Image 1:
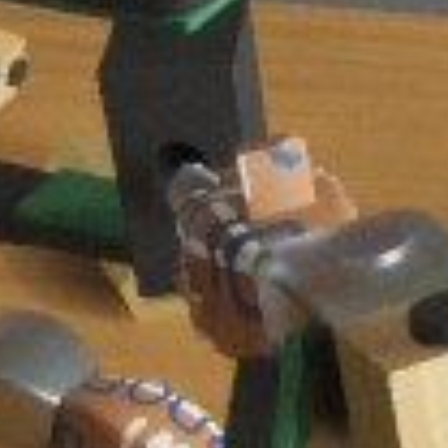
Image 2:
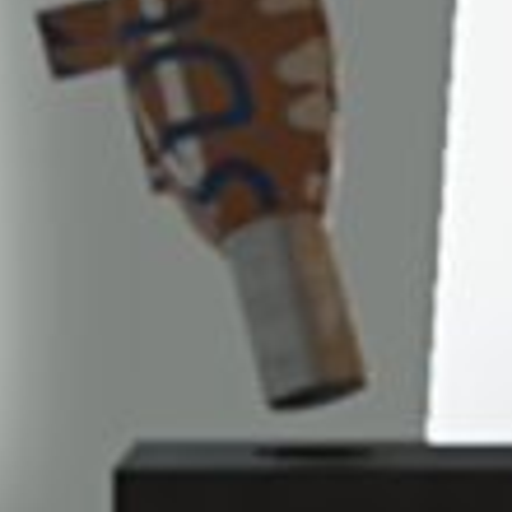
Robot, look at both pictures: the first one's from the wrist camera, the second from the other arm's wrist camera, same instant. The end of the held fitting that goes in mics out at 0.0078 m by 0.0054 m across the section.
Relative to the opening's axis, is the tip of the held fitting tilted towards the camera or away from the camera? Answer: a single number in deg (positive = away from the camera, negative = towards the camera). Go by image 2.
-26
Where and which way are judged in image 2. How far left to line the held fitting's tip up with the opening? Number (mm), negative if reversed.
+0.4
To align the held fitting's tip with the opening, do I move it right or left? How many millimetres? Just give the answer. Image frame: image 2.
Left, 0.4 mm
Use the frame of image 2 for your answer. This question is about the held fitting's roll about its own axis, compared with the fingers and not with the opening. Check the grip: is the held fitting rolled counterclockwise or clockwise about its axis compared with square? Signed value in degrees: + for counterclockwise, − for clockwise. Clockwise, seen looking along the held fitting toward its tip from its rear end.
+9
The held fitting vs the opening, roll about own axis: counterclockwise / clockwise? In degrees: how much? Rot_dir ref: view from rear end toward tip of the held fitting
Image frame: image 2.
Counterclockwise, 2°
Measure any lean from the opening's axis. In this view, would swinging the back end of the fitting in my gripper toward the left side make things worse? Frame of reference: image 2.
Yes
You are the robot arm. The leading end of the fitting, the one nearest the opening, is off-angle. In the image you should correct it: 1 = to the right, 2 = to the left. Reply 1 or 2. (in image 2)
2
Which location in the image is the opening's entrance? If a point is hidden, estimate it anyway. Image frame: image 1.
(182, 174)
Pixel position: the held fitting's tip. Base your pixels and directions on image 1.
(193, 195)
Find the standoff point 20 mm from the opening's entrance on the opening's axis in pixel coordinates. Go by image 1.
(158, 277)
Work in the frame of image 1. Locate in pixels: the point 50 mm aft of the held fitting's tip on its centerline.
(357, 332)
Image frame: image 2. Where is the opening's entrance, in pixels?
(312, 452)
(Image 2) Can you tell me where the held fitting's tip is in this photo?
(318, 395)
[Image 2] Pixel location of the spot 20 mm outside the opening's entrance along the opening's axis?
(312, 169)
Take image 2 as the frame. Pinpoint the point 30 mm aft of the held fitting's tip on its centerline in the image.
(221, 39)
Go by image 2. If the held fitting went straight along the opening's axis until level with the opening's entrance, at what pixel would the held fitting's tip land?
(318, 449)
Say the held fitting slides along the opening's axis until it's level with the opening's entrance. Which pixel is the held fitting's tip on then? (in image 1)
(197, 176)
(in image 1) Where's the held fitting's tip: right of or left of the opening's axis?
Right
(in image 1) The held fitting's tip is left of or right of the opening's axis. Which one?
Right
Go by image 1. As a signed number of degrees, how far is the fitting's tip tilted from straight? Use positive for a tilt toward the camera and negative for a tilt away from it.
-23°
